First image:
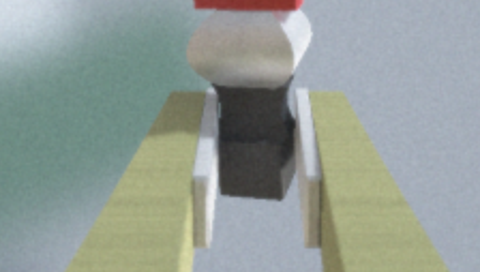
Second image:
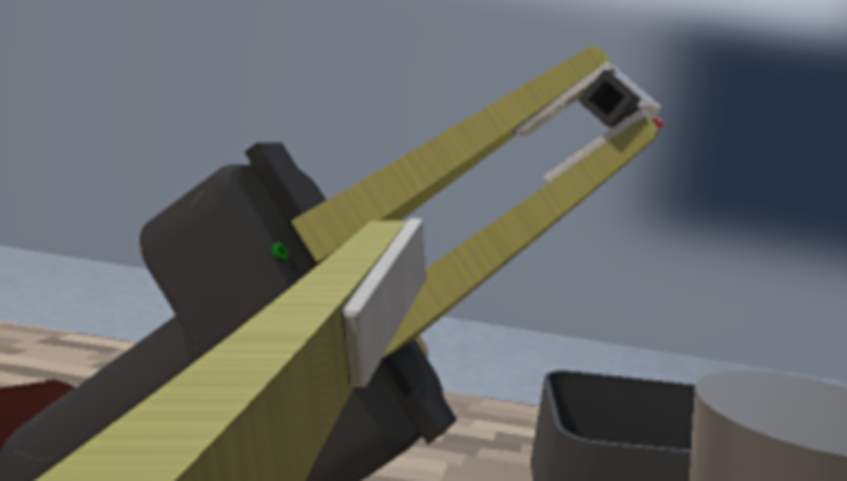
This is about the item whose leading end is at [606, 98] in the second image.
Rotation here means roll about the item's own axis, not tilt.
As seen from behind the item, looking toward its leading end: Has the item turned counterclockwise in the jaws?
No

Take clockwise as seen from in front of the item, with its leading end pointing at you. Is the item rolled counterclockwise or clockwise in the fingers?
Counterclockwise

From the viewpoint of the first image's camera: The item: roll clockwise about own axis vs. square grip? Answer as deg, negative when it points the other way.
15

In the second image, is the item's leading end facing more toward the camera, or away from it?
Toward
